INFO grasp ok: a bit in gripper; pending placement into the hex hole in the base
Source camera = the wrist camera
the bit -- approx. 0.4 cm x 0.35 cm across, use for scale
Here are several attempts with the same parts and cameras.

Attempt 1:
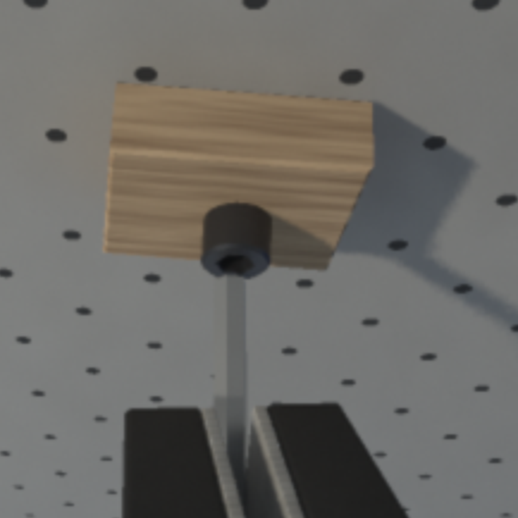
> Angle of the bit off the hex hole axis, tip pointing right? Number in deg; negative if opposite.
-3
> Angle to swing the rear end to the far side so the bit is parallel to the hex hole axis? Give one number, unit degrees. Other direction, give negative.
-8
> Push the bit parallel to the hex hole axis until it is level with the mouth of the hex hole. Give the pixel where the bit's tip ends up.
(230, 270)

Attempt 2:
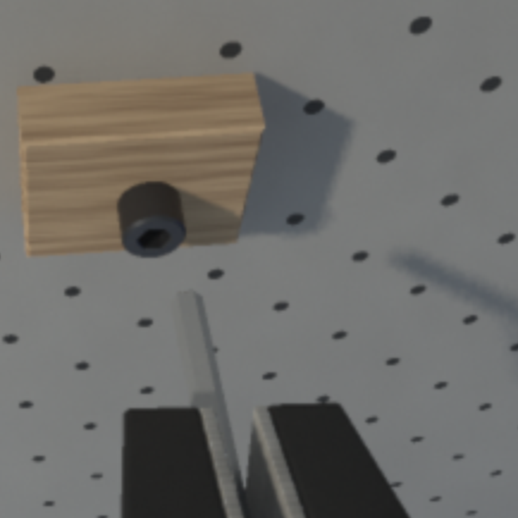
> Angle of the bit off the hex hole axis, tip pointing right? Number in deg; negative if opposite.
-2
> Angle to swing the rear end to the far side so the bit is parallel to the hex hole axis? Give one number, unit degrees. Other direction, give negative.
-4
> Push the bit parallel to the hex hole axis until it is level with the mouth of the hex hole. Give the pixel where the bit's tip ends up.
(176, 241)

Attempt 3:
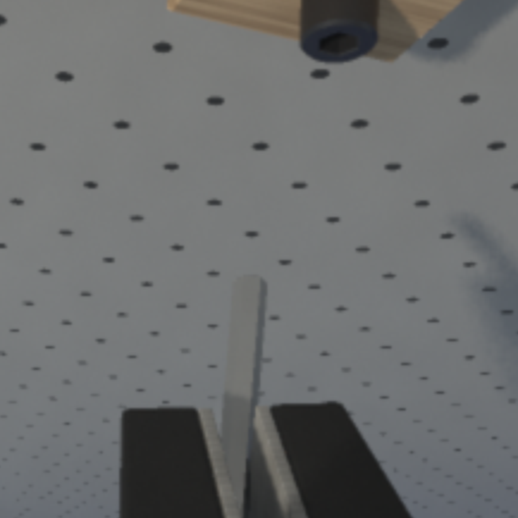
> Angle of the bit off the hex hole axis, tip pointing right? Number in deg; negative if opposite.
2
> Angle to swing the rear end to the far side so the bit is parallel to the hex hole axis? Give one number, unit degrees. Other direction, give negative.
3
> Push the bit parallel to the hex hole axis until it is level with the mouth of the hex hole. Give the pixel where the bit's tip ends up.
(256, 121)

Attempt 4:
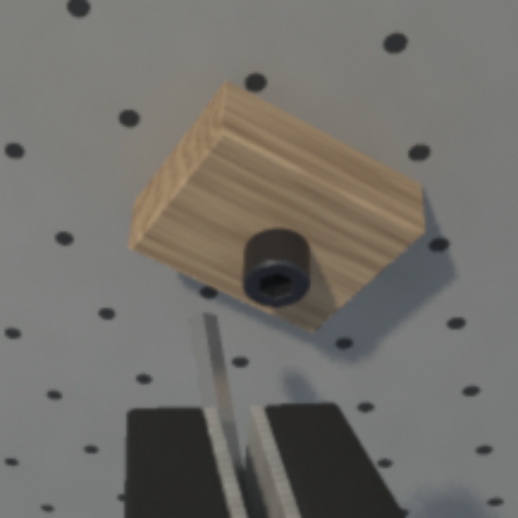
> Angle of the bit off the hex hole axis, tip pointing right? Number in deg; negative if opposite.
-10
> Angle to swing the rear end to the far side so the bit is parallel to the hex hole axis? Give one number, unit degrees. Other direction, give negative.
0
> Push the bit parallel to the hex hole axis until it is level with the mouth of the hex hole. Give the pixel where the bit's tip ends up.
(203, 313)

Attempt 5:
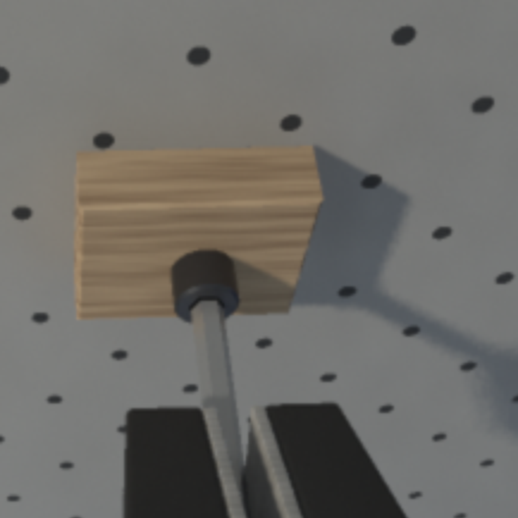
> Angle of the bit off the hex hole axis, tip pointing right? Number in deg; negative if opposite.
0
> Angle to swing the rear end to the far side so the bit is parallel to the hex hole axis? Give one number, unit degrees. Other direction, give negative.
0
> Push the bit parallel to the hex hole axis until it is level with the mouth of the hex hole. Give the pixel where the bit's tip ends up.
(207, 307)
